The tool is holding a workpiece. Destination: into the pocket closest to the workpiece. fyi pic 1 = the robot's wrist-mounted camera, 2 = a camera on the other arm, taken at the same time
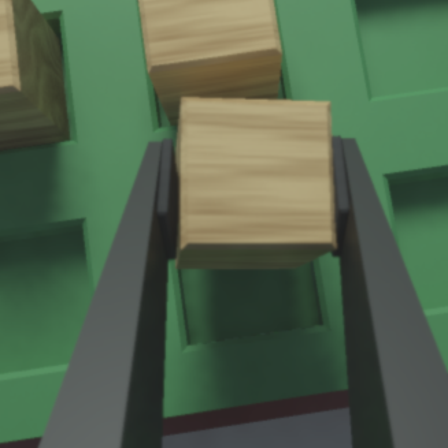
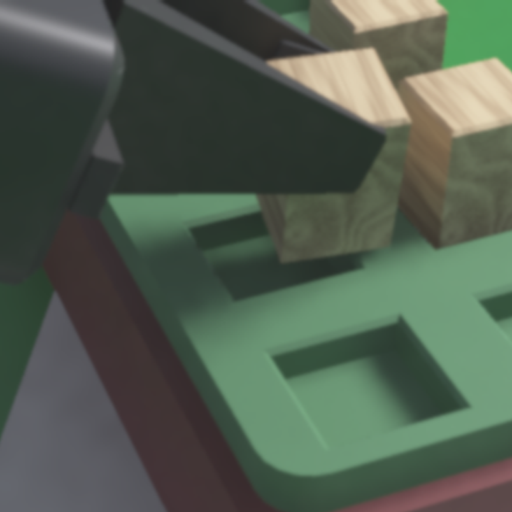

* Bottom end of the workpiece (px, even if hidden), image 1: (234, 210)
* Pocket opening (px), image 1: (245, 267)
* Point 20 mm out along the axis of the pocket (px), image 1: (244, 259)
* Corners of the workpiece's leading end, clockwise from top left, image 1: (180, 157), (286, 159), (289, 264), (180, 265)
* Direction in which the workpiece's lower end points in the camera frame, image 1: [-0.14, 0.17, 0.98]
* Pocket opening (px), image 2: (271, 244)
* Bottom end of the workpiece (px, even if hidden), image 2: (319, 219)
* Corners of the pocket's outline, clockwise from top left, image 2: (187, 223), (304, 195), (358, 266), (235, 298)
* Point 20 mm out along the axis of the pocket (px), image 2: (272, 170)
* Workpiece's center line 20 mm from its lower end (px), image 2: (327, 151)
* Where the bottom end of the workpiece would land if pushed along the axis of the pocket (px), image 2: (318, 231)
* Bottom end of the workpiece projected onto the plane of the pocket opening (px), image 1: (235, 213)
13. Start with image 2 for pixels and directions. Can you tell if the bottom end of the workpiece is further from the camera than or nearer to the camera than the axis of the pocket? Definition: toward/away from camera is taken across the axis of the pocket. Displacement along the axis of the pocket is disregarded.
Further
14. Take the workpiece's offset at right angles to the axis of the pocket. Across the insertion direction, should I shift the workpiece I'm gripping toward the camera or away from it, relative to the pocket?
I should shift it toward the camera.
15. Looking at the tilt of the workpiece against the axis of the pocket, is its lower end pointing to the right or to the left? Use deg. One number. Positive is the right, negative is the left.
-3
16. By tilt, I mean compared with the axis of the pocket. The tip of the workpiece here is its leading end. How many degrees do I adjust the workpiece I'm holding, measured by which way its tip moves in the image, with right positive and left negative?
3°
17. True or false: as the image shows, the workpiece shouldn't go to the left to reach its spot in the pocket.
False
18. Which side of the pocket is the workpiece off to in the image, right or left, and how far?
Right, 10.8 mm
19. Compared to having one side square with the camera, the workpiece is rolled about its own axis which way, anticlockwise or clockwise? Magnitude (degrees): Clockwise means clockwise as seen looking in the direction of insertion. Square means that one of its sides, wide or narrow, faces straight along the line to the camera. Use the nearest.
21° anticlockwise
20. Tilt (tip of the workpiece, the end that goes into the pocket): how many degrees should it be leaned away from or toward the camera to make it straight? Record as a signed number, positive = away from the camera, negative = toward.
-7°
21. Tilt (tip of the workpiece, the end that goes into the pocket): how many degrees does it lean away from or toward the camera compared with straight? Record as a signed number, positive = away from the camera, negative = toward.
7°
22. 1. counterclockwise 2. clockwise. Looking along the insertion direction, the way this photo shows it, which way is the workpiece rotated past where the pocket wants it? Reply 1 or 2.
2
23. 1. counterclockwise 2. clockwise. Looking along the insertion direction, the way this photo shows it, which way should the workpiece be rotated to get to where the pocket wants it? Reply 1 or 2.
1
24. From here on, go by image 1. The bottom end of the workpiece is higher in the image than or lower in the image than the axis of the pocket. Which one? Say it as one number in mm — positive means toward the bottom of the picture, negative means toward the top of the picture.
-11.9
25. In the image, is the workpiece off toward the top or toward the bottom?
Top
